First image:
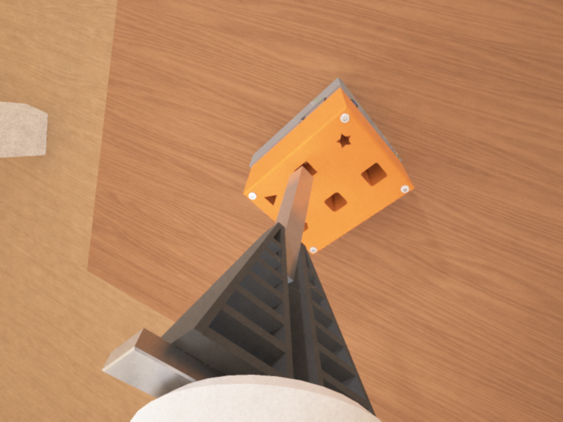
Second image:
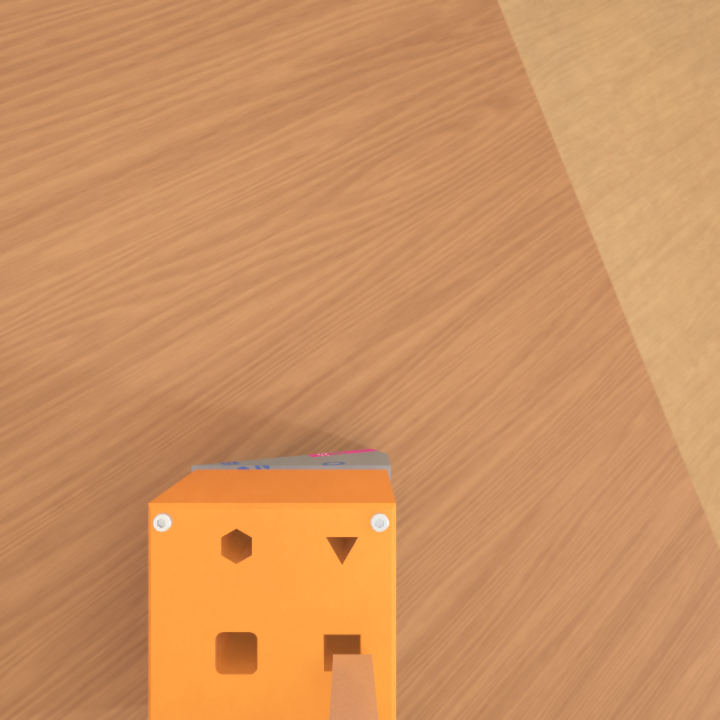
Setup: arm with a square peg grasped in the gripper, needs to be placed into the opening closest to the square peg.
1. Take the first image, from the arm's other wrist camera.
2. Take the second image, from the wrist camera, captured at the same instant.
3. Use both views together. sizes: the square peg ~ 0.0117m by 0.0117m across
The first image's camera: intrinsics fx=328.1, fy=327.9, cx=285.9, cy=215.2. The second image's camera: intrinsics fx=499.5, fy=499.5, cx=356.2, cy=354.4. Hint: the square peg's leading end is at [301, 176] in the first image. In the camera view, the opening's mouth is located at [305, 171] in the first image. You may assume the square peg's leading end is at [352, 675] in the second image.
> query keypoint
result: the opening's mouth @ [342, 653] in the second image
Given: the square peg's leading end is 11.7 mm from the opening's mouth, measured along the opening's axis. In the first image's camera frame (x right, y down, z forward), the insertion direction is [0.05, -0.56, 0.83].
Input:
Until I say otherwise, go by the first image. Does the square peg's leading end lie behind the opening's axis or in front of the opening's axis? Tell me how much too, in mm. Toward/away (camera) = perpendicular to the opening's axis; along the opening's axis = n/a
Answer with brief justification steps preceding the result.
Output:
The first image: tip at [301, 176], opening at [305, 171]
The second image: tip at [352, 675], opening at [342, 653]
Let g be the gap along the axis, d the offset away from the first image's camera, and s the offset to the right in the first image
s ≈ -2.6 mm
In the first image it looks 3.1 mm out along the axis: 0.44 g + 0.9 d + 0.01 s = 3.1
In the second image it looks 5.6 mm out along the axis: 0.51 g - 0.55 d + 0.66 s = 5.6
Solving: g = 11.8 mm, d = -2.3 mm
=> in front, 2.3 mm
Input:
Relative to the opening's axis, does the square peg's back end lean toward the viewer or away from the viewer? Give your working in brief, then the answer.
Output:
If it were straight, the square peg would be seen about 27° from end-on
It's seen about 33° from end-on
Its back end leans 33 - 27 = 6° away from the viewer, so its tip points toward the viewer
=> away
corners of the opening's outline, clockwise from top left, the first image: [293, 171], [306, 160], [317, 172], [304, 182]
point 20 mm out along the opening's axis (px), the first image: [305, 185]
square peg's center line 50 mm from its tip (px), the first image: [290, 222]
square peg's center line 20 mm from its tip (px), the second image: [353, 712]
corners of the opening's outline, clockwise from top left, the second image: [323, 634], [360, 634], [360, 671], [323, 671]
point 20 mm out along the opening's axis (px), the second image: [340, 695]
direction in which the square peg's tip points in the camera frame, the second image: [-0.02, 0.14, 0.99]
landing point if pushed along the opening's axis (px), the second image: [352, 652]
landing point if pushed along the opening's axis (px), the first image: [302, 168]
